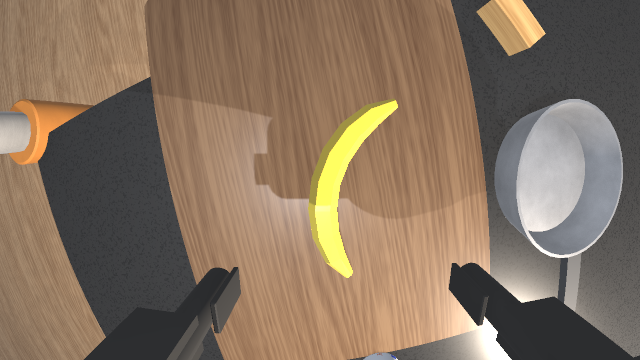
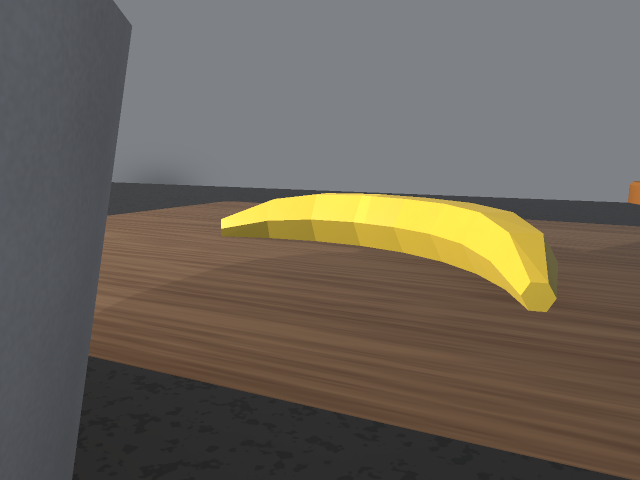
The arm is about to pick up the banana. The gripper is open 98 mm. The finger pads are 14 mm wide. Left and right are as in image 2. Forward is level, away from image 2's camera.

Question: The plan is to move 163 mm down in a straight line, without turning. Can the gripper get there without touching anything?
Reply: Yes.
